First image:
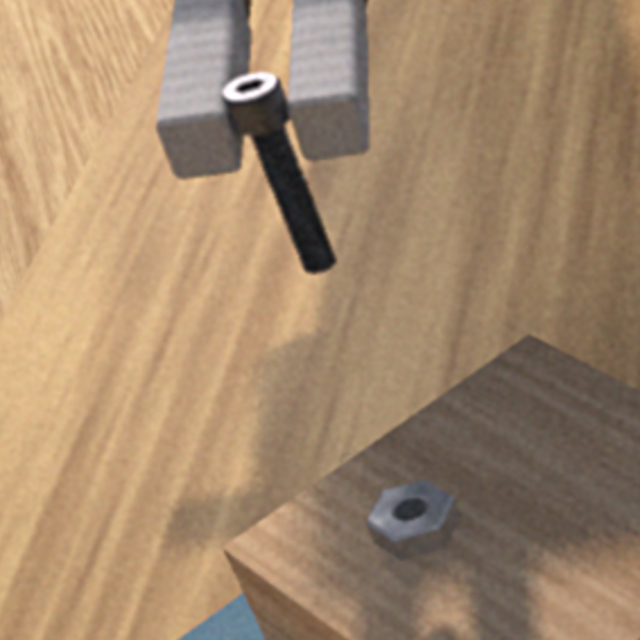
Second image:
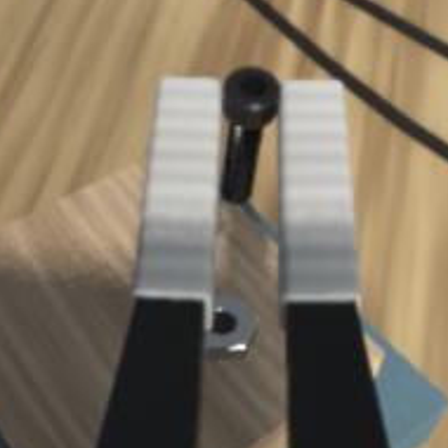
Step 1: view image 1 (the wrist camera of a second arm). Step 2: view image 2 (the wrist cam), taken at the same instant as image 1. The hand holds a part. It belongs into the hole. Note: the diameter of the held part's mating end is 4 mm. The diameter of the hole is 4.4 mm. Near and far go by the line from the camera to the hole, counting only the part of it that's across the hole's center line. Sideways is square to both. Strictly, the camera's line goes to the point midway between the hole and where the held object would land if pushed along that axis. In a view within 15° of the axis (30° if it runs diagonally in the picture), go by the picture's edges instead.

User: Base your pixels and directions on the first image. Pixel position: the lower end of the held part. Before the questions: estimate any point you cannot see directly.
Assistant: [320, 265]

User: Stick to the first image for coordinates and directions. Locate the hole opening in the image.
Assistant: [409, 507]

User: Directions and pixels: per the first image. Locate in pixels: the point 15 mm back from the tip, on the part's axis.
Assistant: [272, 144]

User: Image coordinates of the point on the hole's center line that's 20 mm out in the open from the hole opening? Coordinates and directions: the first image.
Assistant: [367, 385]

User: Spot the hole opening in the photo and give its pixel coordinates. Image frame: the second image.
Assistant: [222, 321]

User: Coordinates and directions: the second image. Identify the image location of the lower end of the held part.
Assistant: [235, 192]

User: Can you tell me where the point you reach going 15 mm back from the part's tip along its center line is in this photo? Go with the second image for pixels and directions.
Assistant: [247, 122]

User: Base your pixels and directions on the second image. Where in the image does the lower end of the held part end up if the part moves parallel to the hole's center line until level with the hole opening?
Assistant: [226, 325]

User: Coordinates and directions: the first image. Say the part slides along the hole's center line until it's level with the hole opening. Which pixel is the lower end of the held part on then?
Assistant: [403, 505]

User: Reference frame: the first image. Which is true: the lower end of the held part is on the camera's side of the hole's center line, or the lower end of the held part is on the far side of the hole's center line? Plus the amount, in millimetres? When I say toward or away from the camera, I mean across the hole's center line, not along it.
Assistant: 0.8 mm to the far side

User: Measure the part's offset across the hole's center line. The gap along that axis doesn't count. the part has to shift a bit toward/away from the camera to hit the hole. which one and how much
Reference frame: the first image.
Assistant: toward, 0.8 mm

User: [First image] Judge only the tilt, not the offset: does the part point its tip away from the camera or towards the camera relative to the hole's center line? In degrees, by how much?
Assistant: 3.2° towards

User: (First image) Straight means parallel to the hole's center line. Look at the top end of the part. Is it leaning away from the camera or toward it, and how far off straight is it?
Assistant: Away from the camera, 3.2 degrees
